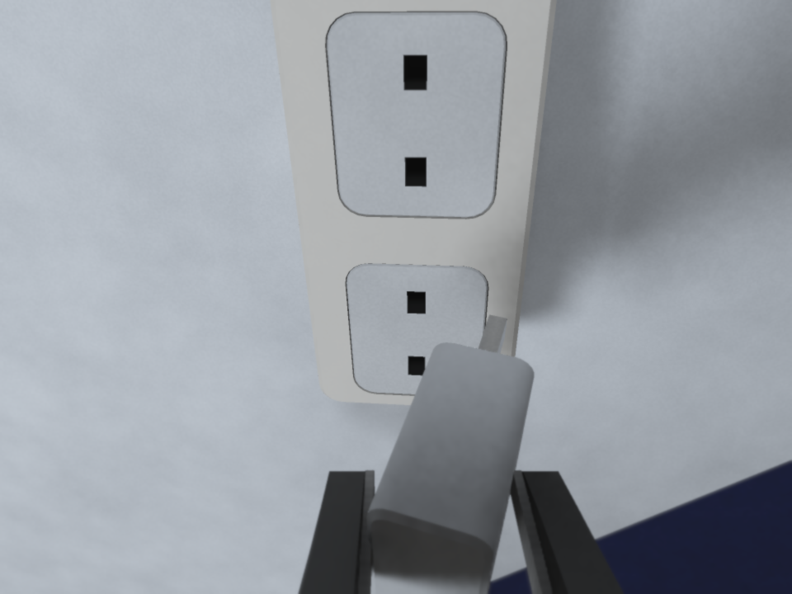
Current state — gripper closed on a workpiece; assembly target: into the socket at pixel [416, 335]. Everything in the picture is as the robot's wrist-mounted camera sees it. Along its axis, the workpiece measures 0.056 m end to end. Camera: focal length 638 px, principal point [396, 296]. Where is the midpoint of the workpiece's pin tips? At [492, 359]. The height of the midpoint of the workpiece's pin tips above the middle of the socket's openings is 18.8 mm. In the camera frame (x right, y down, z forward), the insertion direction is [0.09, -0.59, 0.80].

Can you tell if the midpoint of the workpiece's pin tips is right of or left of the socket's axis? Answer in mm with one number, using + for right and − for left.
+19.2
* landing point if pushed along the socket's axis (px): [490, 310]
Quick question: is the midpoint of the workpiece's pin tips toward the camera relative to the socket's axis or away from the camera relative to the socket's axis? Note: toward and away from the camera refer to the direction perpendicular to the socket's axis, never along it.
toward
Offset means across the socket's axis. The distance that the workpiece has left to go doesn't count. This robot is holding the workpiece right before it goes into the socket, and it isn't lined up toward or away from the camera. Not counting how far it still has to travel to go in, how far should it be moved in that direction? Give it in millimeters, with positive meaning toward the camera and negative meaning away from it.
-9.2 mm
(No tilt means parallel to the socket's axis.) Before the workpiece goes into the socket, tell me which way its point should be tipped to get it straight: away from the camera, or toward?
Away
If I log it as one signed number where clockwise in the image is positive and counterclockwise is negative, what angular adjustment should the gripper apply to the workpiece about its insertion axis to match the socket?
-2°
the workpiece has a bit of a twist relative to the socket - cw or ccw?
cw
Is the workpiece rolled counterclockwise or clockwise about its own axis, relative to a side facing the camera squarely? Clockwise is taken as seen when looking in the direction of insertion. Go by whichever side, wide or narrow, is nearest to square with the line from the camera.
counterclockwise
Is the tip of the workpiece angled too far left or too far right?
Too far right
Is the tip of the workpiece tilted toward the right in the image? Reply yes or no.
yes
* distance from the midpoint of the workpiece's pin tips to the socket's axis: 21.3 mm
